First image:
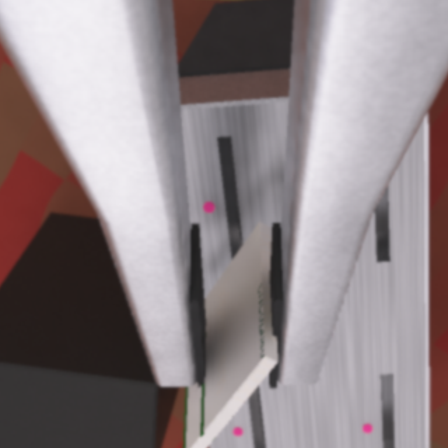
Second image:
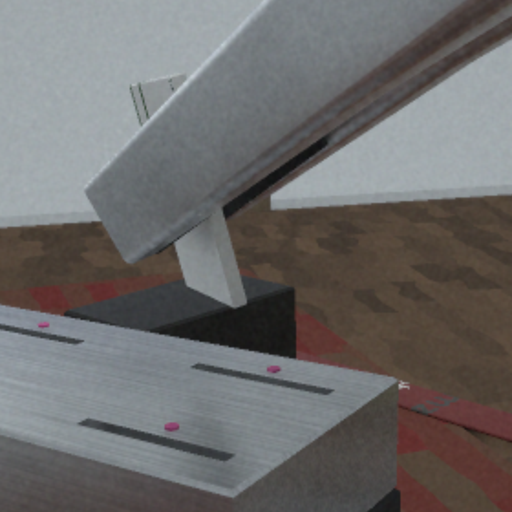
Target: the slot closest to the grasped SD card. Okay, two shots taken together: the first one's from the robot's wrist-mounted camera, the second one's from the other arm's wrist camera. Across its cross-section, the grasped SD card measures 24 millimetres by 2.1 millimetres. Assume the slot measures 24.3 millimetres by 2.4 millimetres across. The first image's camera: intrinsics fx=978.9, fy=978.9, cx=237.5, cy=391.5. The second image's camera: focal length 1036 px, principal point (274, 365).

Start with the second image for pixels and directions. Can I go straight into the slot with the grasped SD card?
Not yet. Swing the grasped SD card's rear end 13° to the right and 3° toward the viewer, pivoting on its leading end. Turn it 37° anticlockwise, as seen from its rear end. Move the grasped SD card 6 mm to the right and 4 mm toward the viewer. Then push it straight in.
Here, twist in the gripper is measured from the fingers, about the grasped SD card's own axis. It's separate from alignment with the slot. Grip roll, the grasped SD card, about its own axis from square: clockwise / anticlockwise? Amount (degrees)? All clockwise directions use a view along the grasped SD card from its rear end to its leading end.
clockwise, 30°
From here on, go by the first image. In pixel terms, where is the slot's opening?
(231, 205)
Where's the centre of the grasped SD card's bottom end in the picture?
(227, 275)
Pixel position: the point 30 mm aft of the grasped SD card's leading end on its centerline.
(227, 403)
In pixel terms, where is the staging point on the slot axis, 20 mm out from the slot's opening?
(217, 254)
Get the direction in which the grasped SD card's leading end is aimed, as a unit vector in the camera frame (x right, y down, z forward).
[-0.01, -0.70, 0.71]
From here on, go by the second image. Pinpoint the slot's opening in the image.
(259, 378)
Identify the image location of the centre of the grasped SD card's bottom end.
(215, 294)
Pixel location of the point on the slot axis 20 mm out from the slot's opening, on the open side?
(256, 246)
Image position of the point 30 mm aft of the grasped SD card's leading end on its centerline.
(158, 93)
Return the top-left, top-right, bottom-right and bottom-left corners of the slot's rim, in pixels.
(188, 367), (198, 363), (335, 390), (327, 395)
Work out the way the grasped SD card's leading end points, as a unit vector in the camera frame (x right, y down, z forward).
[0.25, 0.92, 0.29]
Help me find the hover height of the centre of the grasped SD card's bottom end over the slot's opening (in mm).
12 mm
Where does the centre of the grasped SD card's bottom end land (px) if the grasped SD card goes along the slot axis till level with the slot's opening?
(218, 369)
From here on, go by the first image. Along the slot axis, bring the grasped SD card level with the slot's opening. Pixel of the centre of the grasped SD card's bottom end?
(235, 246)
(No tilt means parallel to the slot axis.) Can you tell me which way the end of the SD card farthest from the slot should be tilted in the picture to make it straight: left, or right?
Left
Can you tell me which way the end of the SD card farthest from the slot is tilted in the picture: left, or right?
Right
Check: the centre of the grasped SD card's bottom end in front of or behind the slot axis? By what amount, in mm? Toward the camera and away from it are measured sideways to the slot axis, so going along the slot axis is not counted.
behind, 7 mm
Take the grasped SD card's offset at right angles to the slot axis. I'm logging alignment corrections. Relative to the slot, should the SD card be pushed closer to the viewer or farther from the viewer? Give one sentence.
It should be pushed closer to the viewer.
